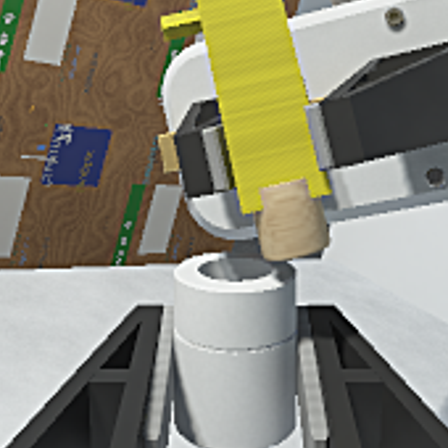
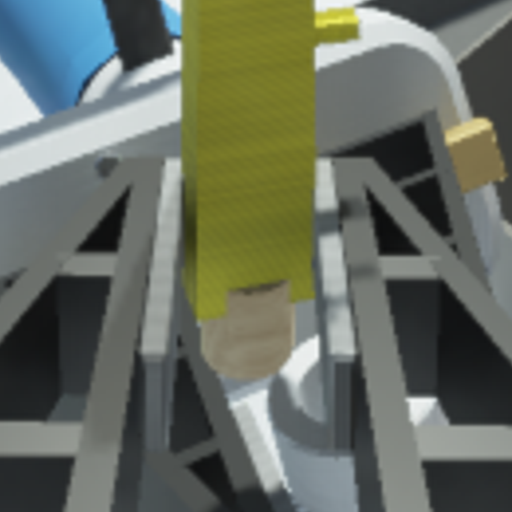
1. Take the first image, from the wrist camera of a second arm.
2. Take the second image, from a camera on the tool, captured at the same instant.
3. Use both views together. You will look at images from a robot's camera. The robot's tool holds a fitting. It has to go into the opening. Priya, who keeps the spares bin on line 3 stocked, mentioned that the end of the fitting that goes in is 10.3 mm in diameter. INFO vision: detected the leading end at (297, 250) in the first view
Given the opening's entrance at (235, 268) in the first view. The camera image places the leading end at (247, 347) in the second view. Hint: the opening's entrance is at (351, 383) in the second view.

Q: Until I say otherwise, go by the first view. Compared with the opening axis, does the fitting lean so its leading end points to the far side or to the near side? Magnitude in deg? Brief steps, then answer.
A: If it were straight, the fitting would be seen about 74° from end-on
It's seen about 79° from end-on
Its rear end leans 79 - 74 = 5° to the far side, so its leading end points to the near side
Final answer: near side, 5°

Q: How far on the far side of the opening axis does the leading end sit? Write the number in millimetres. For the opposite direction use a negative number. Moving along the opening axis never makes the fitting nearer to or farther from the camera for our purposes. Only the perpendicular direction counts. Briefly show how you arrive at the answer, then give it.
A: The first view: leading end at (297, 250), opening at (235, 268)
The second view: leading end at (247, 347), opening at (351, 383)
Let g be the gap along the axis, d the offset away from the first view's camera, and s the offset to the right in the first view
s ≈ 9.3 mm
In the first view it looks 2.5 mm out along the axis: 0.95 g + 0.3 d - 0.01 s = 2.5
In the second view it looks 6.1 mm out along the axis: 0.79 g - 0.61 d - 0.08 s = 6.1
Solving: g = 4.5 mm, d = -5.5 mm
Final answer: -5.5

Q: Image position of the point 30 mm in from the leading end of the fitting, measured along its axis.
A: (250, 53)

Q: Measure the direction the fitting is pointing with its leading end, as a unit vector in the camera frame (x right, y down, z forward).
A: [0.23, 0.97, -0.09]

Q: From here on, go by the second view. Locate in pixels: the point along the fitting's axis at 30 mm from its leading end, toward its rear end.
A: (247, 95)

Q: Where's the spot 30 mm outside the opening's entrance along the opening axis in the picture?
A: (283, 128)

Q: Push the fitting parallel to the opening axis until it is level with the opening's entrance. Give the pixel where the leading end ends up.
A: (257, 383)

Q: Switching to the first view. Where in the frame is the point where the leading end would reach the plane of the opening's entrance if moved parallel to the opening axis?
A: (297, 281)
